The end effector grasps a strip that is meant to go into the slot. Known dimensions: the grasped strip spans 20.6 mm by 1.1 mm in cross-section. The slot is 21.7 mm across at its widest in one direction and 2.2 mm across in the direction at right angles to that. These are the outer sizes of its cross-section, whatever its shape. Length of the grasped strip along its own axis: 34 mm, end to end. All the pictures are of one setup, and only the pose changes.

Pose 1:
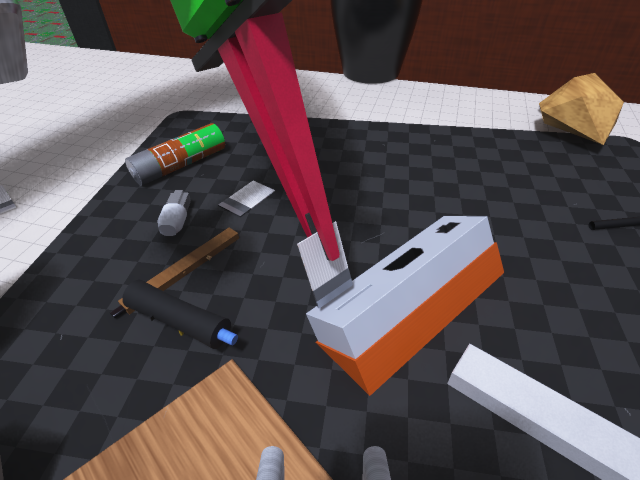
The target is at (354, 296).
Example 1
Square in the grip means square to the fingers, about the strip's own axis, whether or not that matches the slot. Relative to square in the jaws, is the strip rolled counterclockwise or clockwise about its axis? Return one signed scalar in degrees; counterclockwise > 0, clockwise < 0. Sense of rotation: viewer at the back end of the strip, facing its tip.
-2
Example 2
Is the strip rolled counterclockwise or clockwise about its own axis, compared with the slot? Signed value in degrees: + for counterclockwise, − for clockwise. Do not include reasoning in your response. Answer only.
-2
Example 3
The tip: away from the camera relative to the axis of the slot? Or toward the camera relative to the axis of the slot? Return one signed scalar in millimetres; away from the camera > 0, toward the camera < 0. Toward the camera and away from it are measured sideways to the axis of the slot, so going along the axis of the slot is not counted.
1
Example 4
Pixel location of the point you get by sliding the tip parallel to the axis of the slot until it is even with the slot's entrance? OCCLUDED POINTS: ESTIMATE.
(338, 301)
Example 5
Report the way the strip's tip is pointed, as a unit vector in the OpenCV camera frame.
[0.24, 0.83, 0.50]

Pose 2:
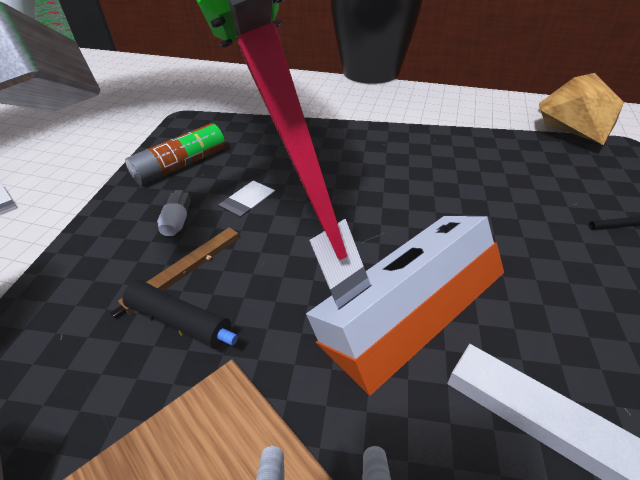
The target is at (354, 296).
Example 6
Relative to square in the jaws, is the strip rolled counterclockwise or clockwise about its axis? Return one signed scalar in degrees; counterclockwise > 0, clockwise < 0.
27
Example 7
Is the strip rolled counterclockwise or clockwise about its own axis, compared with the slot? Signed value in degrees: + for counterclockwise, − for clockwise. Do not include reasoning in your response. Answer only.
0
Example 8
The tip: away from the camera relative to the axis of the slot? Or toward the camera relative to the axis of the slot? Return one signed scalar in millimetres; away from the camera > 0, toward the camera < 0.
0
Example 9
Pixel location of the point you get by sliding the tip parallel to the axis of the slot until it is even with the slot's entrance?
(354, 296)
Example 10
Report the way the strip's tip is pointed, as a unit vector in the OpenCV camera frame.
[0.36, 0.88, 0.31]

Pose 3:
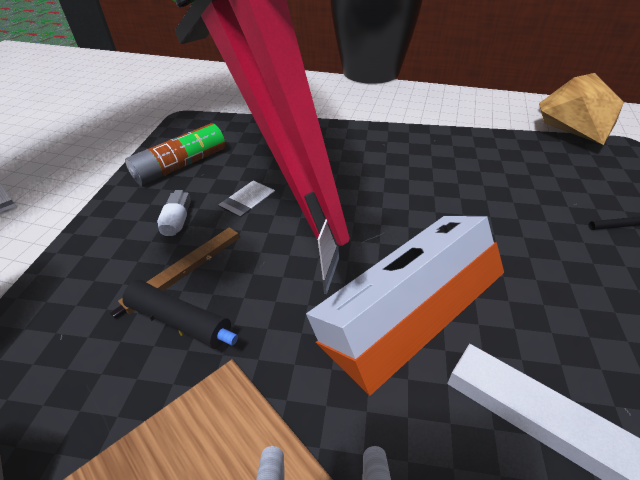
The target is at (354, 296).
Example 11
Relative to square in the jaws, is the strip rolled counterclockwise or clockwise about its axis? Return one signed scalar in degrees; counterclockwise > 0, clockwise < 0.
29
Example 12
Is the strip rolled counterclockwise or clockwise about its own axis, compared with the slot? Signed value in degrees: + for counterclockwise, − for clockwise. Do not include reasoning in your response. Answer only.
31
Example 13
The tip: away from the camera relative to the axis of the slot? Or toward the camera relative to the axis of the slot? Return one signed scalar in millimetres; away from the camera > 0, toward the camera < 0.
-4
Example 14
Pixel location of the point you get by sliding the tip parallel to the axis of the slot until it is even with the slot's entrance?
(343, 304)
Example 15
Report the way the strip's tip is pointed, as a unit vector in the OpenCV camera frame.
[0.07, 0.66, 0.75]

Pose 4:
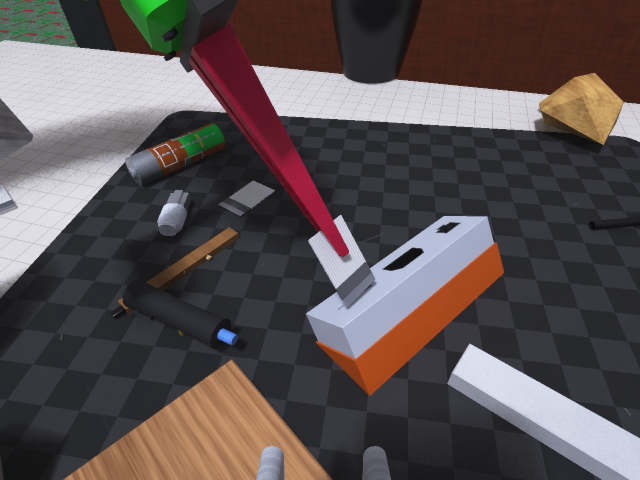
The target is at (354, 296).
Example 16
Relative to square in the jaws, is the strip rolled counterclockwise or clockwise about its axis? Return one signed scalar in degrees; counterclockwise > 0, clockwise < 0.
22
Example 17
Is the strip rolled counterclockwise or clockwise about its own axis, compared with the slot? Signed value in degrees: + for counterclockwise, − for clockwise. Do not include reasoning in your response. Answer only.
5
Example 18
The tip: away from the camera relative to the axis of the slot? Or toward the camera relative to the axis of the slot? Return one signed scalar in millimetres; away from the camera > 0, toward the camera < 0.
-5
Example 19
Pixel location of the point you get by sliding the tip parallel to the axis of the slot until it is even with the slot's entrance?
(363, 298)
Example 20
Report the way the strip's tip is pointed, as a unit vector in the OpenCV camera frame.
[0.47, 0.83, 0.29]

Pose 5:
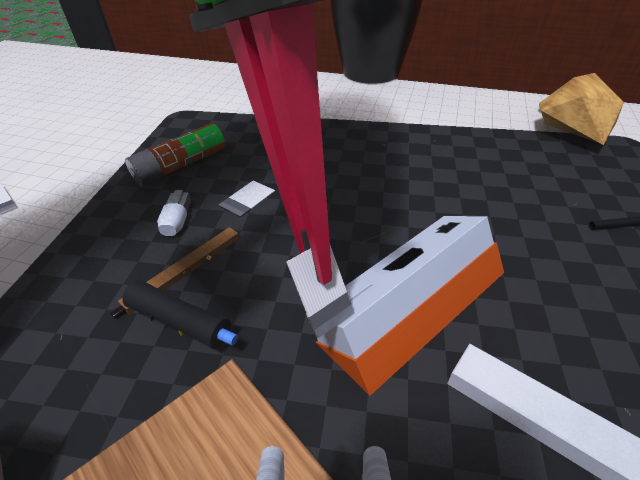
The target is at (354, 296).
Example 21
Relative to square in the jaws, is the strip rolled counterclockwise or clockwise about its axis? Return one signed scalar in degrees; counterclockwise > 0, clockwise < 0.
6
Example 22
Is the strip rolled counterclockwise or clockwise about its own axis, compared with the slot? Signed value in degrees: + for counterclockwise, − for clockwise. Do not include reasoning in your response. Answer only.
2
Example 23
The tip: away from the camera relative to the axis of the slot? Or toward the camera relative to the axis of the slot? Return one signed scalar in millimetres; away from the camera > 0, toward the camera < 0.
-20
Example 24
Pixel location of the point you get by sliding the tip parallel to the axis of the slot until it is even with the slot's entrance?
(336, 327)
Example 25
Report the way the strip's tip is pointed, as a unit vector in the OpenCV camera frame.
[0.32, 0.90, 0.29]

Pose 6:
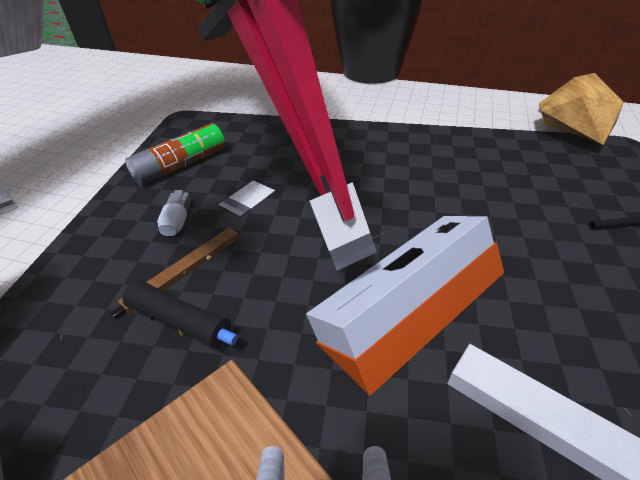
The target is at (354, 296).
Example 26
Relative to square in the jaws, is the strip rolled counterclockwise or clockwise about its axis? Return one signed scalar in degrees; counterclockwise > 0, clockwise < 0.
-21
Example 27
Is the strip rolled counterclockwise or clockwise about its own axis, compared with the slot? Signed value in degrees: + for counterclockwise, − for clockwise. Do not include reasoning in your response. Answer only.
-21
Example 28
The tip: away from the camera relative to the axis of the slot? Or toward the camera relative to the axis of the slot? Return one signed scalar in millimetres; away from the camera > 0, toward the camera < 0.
4
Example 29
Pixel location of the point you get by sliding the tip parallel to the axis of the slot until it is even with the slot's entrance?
(366, 287)
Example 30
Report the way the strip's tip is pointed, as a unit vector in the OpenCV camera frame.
[0.35, 0.88, 0.32]
